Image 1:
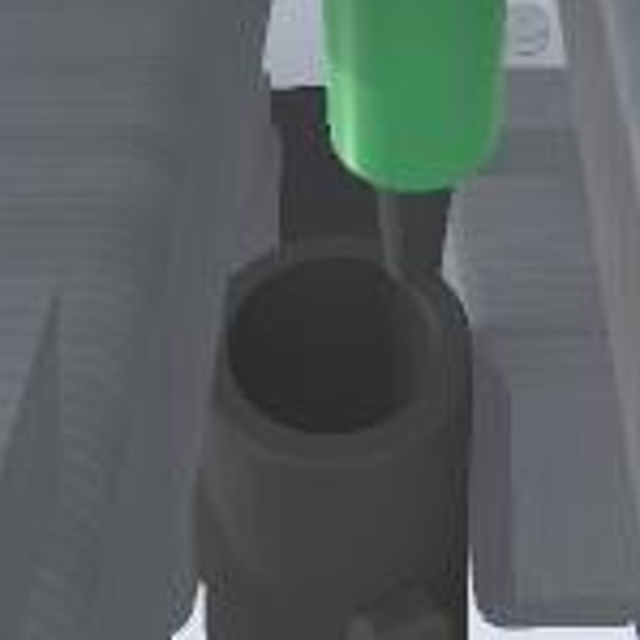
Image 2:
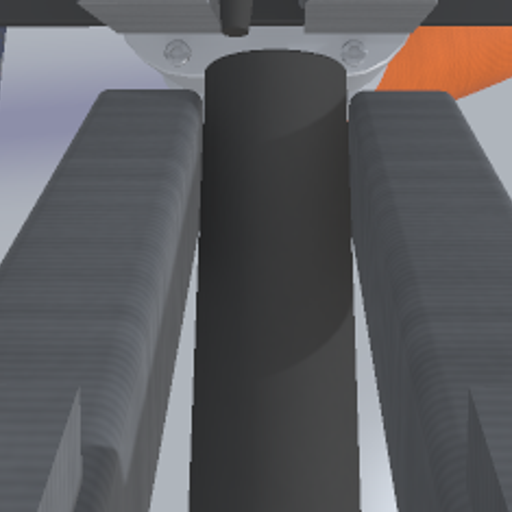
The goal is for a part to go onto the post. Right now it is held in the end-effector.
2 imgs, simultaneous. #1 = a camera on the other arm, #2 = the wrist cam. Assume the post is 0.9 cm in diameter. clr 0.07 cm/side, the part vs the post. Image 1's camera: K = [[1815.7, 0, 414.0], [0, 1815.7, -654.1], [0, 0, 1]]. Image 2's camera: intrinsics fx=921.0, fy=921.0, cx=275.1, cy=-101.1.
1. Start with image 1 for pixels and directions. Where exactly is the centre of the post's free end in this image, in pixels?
[414, 264]
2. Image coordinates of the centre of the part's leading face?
[333, 340]
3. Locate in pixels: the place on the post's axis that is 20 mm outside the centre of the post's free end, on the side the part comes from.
[414, 544]
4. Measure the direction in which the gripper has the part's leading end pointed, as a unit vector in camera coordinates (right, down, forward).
[0.00, -0.95, -0.32]
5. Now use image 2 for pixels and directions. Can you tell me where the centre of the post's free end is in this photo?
[235, 32]
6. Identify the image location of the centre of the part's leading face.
[275, 70]
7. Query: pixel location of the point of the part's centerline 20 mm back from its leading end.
[275, 291]
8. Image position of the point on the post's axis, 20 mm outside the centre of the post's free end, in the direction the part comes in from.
[228, 246]
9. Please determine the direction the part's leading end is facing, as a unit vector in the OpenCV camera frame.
[0.00, -0.89, 0.46]
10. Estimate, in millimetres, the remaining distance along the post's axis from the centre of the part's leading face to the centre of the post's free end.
3 mm
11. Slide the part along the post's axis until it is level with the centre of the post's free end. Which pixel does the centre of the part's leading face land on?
[276, 37]
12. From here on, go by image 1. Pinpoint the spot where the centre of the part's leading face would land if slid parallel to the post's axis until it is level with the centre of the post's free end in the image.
[332, 289]
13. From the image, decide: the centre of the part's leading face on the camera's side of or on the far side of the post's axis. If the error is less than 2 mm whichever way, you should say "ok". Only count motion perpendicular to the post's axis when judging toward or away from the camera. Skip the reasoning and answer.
ok
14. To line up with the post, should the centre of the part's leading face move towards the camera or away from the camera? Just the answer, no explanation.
away
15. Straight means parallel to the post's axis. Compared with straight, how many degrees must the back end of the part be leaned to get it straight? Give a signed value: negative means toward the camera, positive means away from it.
+2°
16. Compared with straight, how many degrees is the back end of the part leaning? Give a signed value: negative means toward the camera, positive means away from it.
-2°
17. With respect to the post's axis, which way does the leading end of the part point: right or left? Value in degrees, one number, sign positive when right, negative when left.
0
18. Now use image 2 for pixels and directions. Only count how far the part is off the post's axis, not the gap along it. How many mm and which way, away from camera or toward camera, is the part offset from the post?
1 mm away from the camera.
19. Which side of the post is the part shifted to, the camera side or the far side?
The far side, 1 mm.
